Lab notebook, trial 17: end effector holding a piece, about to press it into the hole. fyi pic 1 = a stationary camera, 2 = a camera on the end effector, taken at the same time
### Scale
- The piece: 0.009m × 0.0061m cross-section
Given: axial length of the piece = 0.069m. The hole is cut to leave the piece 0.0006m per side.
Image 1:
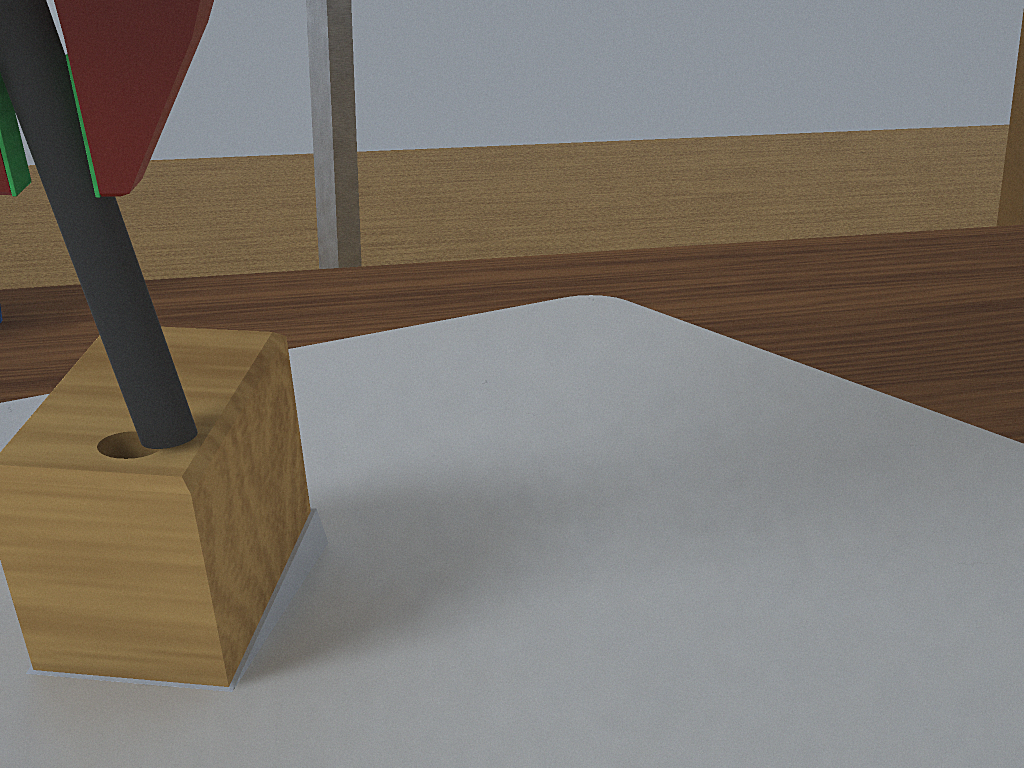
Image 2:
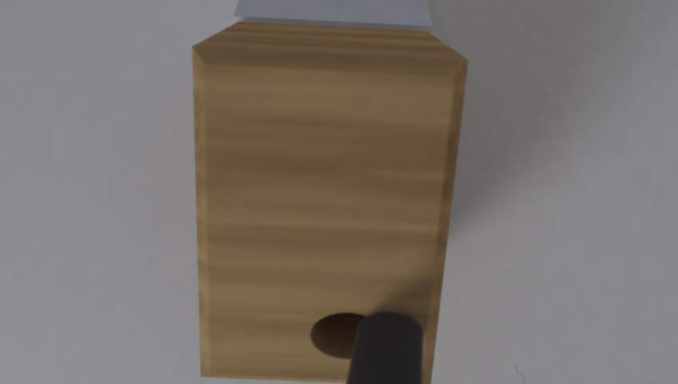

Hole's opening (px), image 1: (130, 444)
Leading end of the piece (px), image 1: (169, 437)
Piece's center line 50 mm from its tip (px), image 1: (55, 125)
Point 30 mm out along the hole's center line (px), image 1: (91, 267)
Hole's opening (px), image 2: (347, 336)
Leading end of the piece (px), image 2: (390, 331)
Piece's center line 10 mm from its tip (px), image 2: (385, 375)
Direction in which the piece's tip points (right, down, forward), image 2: [0.14, -0.33, 0.93]
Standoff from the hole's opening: 0.8 mm
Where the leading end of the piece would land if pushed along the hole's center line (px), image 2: (389, 328)
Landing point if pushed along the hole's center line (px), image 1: (170, 441)
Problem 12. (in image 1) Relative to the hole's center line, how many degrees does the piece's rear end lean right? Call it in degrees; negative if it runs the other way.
-7
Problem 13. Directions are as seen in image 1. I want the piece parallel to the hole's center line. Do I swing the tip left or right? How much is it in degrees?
Left, 7°
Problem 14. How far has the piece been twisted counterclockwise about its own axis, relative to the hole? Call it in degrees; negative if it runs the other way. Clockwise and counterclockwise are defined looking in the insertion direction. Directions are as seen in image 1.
3
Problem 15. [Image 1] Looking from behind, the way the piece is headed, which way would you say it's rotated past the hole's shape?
Counterclockwise.
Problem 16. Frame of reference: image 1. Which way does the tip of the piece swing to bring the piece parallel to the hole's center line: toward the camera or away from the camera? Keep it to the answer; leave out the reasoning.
Away
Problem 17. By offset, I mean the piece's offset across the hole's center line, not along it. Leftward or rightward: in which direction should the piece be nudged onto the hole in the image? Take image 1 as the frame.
Leftward
